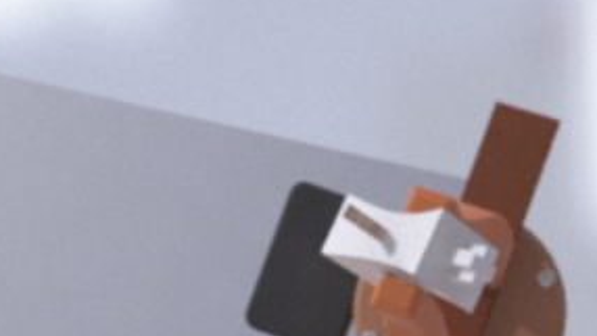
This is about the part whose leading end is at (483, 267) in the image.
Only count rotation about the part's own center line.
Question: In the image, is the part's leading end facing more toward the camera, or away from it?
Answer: Toward
